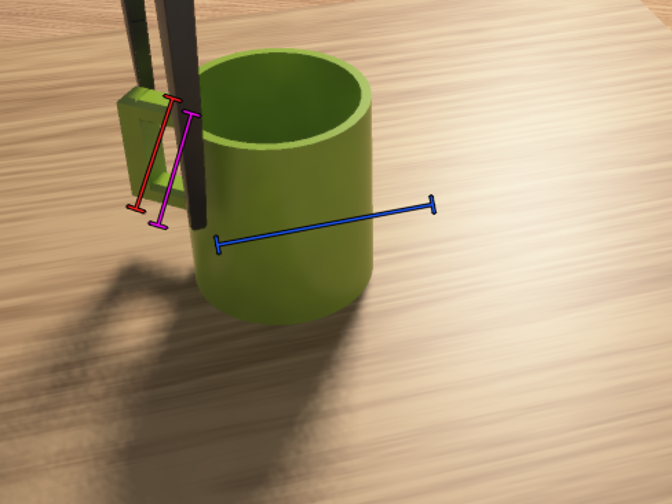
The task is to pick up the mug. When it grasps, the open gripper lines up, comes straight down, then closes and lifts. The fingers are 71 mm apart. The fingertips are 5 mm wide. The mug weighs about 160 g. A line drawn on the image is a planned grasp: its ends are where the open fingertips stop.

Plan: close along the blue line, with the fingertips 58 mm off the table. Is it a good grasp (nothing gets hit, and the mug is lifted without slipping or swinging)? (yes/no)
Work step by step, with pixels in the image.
Open fingertips: [217, 244] and [432, 204]
Way in: clear.
Between the pads: nothing. They close 17 mm to the side of it.
Answer: no
